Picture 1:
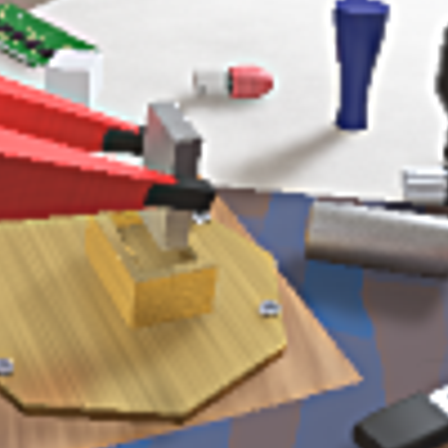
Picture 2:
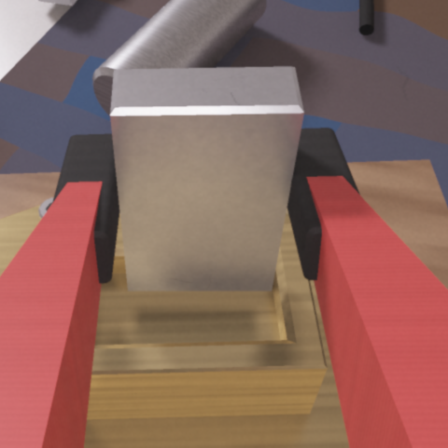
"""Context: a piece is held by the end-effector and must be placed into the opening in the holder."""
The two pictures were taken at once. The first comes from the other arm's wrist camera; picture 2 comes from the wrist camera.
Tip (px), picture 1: (160, 229)
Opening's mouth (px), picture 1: (150, 234)
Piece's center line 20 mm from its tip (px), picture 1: (168, 170)
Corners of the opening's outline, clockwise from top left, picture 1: (108, 211), (156, 203), (195, 258), (145, 268)
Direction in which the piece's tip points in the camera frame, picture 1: [-0.04, 0.88, 0.47]
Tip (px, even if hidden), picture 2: (198, 271)
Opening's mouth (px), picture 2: (185, 292)
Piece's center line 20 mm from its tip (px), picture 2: (201, 184)
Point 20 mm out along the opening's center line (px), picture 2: (187, 214)
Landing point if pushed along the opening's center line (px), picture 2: (198, 280)
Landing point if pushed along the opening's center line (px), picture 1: (160, 237)
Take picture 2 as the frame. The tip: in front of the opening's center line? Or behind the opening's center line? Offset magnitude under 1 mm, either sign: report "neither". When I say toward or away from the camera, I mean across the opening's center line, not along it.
Behind
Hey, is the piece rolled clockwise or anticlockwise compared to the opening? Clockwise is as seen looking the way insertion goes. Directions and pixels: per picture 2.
Clockwise
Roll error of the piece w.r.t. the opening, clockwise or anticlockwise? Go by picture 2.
Clockwise
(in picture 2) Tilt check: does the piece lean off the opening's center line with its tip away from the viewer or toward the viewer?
Toward
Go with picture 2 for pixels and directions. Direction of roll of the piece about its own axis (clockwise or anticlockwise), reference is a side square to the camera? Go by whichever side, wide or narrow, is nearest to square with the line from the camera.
Anticlockwise
